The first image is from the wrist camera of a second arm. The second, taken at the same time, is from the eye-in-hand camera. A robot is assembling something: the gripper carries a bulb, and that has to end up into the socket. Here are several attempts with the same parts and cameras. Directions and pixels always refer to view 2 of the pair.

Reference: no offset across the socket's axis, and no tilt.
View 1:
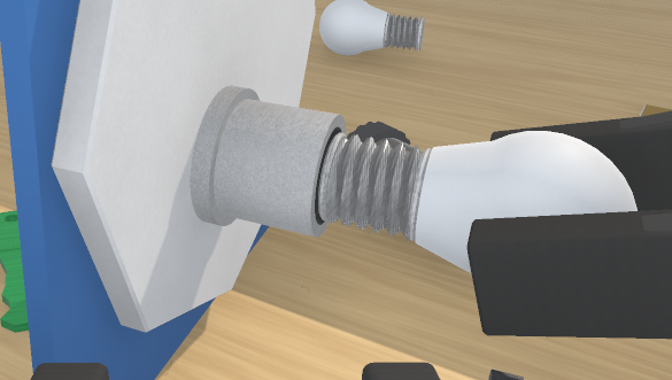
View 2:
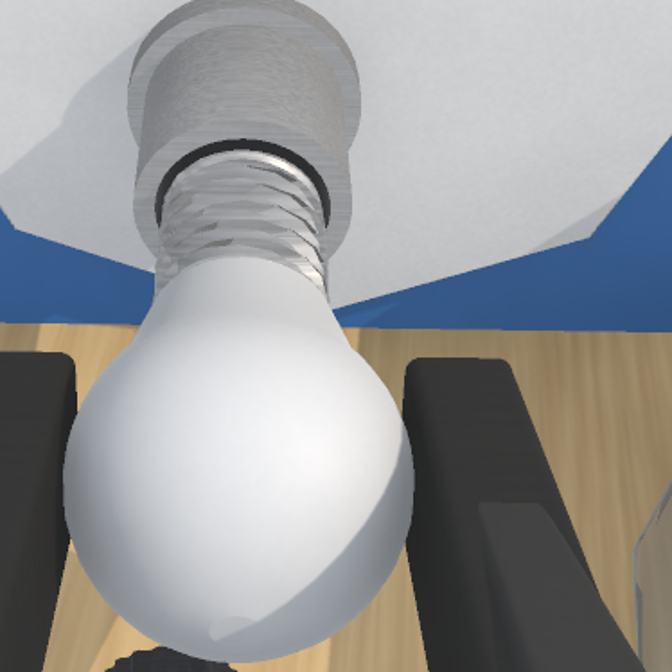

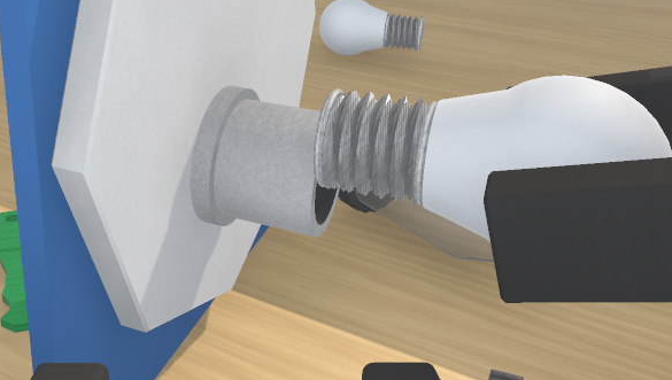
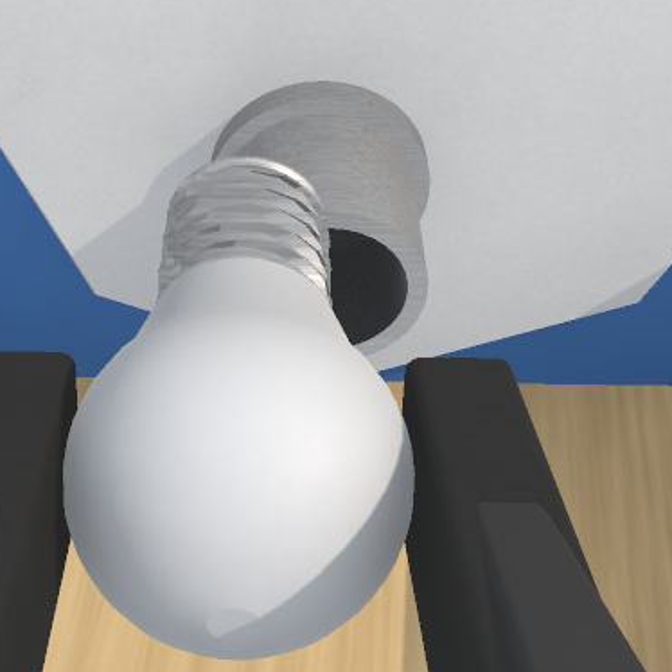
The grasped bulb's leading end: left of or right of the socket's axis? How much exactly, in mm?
left, 8.2 mm

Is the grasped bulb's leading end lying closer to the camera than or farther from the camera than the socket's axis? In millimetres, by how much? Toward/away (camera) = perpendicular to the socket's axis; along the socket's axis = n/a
closer, 11.7 mm

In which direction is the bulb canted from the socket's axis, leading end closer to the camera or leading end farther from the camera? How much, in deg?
farther, 2°
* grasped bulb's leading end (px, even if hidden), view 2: [246, 218]
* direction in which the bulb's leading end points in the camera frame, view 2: [0.02, -0.65, 0.76]

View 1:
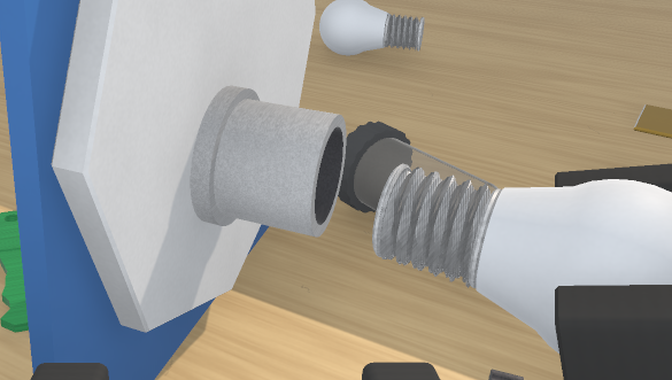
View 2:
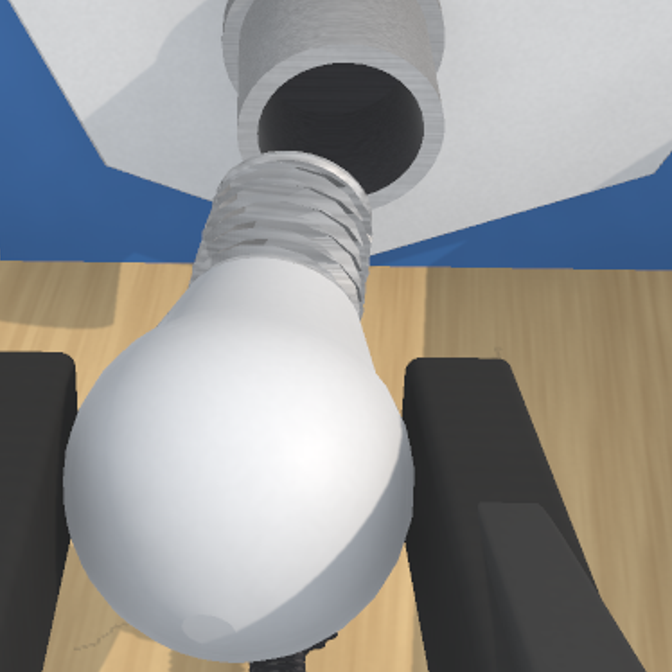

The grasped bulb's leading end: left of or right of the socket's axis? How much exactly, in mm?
left, 5.5 mm

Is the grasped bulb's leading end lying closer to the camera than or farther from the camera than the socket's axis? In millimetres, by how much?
farther, 0.8 mm
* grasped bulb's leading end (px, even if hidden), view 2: [293, 212]
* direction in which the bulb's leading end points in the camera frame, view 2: [0.15, -0.67, 0.73]

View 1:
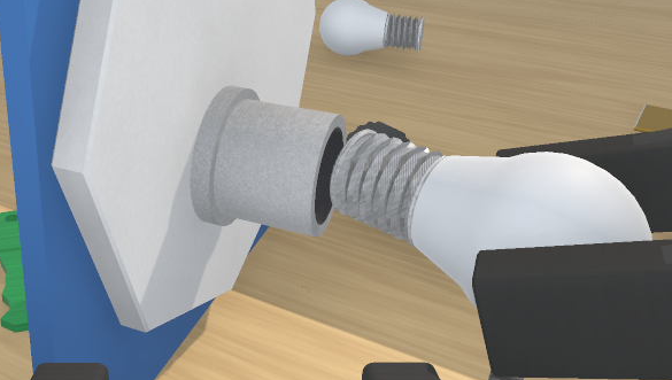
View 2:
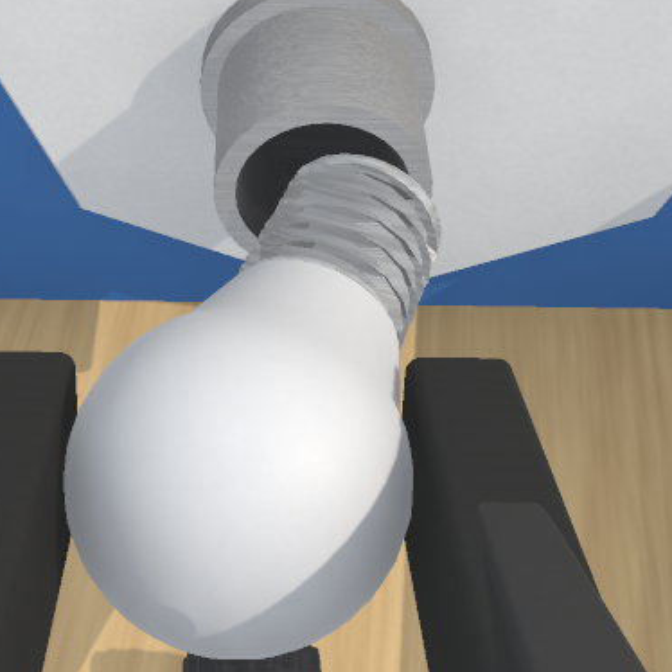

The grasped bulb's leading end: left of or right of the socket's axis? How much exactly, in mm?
right, 4.0 mm
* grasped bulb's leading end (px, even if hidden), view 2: [363, 217]
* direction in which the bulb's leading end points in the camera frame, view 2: [0.36, -0.65, 0.67]
